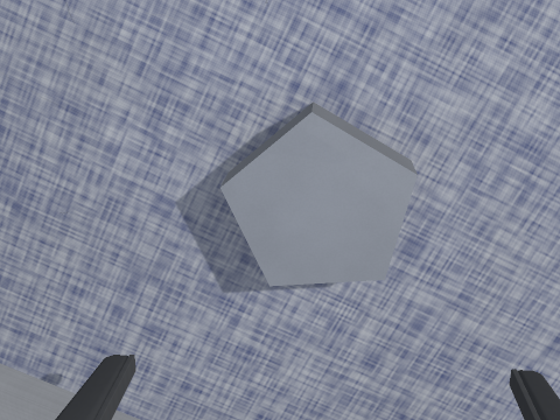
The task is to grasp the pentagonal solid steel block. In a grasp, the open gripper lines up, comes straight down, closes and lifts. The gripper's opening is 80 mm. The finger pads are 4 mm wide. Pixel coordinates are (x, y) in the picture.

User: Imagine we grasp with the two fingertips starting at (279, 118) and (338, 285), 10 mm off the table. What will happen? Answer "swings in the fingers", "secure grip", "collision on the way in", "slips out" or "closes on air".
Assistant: secure grip
